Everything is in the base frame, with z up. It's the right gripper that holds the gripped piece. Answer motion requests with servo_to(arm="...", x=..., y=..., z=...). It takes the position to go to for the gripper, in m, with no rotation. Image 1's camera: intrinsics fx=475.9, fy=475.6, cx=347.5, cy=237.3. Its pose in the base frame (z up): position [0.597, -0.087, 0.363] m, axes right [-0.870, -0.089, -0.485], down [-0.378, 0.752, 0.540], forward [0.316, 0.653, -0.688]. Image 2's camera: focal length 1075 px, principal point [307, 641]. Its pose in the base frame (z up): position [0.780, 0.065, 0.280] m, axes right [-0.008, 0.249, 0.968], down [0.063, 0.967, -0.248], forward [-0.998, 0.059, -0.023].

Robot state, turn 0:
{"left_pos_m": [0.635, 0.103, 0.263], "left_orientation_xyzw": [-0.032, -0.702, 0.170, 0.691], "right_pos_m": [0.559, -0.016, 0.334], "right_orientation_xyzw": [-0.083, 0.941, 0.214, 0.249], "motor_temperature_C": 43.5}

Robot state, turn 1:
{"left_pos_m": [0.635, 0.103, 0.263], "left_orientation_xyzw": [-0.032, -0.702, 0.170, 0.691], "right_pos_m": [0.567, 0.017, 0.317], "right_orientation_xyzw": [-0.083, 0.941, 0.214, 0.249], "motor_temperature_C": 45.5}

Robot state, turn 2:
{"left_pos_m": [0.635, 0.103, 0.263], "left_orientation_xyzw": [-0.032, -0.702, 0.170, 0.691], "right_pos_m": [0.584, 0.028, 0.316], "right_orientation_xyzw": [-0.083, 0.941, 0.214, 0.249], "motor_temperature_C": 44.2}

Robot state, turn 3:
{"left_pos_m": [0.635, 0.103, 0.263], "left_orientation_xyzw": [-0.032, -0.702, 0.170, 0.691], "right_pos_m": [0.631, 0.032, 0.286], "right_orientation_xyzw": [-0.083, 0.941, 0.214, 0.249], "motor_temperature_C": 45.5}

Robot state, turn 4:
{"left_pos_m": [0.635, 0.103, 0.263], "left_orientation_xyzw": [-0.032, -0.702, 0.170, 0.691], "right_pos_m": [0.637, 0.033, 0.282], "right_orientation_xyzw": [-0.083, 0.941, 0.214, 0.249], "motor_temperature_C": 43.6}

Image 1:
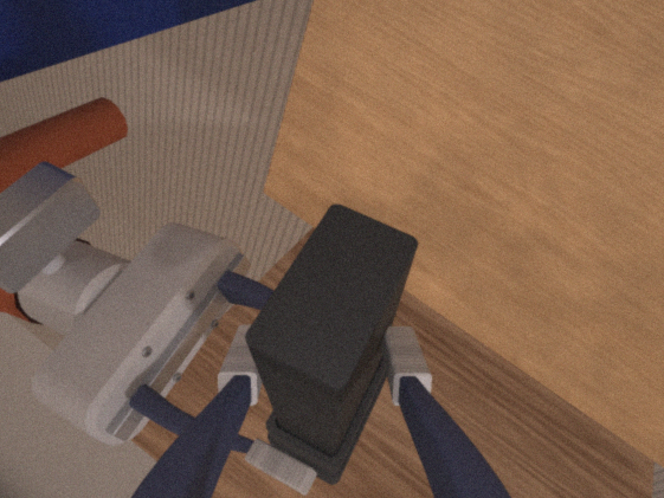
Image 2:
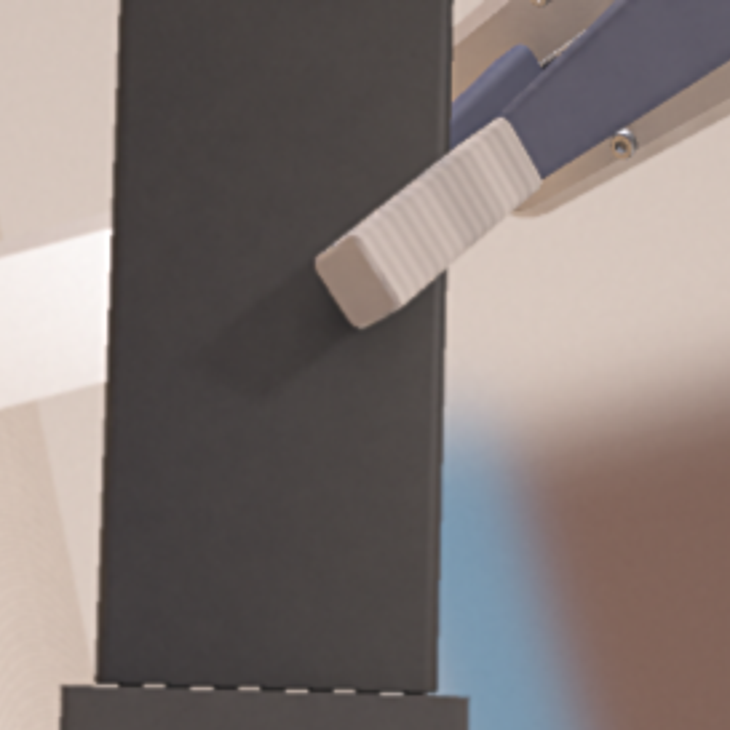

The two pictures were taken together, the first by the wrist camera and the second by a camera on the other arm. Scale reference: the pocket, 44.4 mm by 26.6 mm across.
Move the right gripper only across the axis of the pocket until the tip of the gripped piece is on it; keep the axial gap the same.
servo_to(arm="right", x=0.637, y=0.033, z=0.282)

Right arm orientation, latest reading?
[-0.083, 0.941, 0.214, 0.249]
